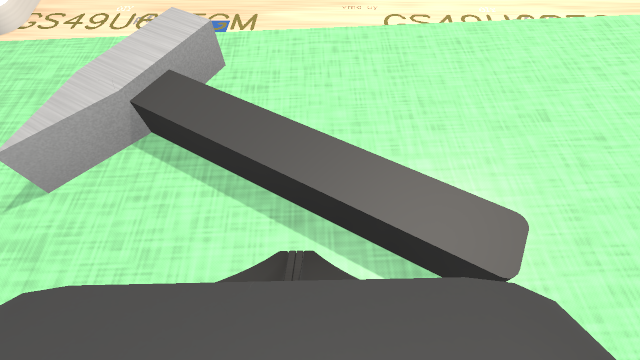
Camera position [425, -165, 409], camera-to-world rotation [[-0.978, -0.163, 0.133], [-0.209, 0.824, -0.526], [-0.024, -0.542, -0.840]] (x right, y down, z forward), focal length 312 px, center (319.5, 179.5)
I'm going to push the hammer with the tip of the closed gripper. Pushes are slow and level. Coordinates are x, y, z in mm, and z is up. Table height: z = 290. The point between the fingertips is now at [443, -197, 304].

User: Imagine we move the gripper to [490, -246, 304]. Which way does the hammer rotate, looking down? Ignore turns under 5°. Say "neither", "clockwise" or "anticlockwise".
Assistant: anticlockwise

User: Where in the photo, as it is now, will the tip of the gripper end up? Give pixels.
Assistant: [221, 133]

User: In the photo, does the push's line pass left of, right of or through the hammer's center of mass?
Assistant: Right of it
